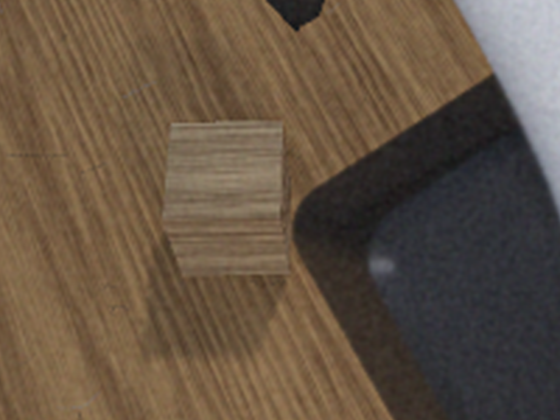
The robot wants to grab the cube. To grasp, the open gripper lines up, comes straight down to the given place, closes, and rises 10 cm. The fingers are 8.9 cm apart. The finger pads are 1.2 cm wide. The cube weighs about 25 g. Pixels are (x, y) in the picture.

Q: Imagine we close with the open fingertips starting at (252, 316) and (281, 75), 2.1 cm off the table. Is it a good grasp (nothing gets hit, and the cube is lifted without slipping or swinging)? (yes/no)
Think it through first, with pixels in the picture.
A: Way in: clear.
The fingers overlap it by 1.4 cm from their tips.
Width at the pads: 3.5 cm
Once gripped, the pads press on it head-on.
Weight: about 25 g
Center of mass: (231, 200), 1.3 cm horizontally from the middle of where it's gripped
The pads can hold that.
Answer: yes
